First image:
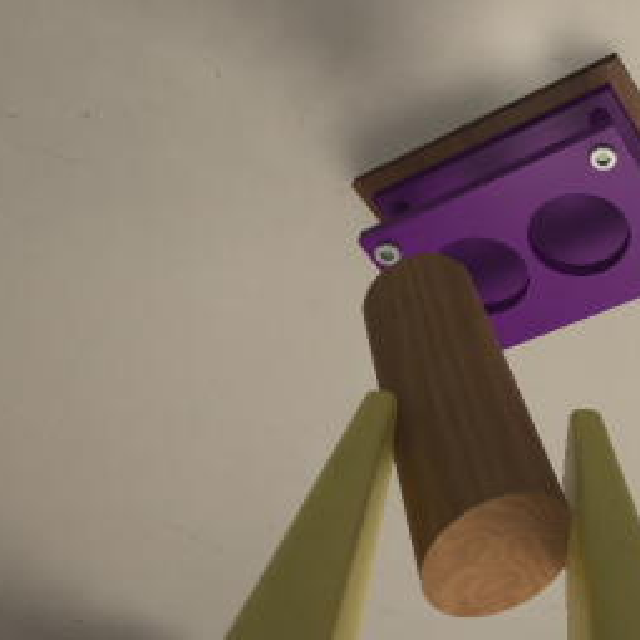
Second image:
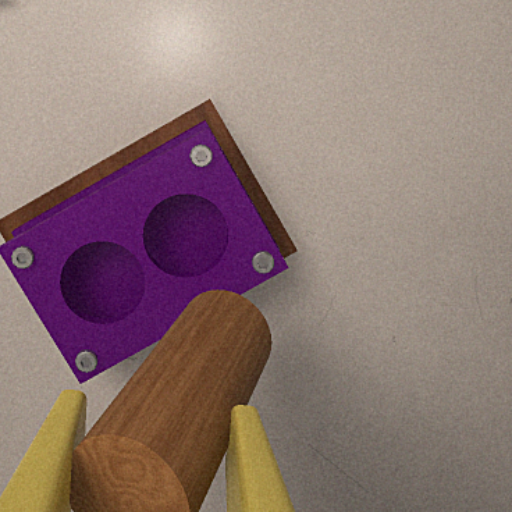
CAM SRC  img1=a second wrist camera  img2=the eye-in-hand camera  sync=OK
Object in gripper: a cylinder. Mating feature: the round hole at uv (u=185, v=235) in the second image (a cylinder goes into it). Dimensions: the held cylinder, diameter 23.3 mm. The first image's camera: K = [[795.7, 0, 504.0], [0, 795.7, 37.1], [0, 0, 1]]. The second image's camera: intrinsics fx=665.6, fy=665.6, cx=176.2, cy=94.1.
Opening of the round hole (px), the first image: [479, 277]
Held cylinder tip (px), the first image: [419, 301]
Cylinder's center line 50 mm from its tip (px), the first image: [486, 511]
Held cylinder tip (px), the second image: [225, 334]
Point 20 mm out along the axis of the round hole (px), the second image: [186, 259]
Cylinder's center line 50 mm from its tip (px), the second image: [143, 469]
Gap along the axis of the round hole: 2.7 cm
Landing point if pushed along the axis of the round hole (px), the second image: [218, 293]
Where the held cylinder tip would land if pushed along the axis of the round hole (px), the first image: [437, 220]
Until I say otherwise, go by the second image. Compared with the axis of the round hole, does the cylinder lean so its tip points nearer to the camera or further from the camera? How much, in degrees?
Nearer, 2°
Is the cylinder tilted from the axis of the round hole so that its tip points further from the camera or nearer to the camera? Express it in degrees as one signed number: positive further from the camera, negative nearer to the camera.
-2
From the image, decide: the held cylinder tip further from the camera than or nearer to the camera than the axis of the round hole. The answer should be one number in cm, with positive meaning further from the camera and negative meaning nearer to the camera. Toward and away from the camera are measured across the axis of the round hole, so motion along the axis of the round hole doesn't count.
1.8
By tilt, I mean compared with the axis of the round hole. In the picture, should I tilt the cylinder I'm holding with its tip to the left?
Yes
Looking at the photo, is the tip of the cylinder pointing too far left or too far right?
It's pointing too far right.
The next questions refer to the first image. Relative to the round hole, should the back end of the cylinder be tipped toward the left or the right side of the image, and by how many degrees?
Toward the left side, 20 degrees
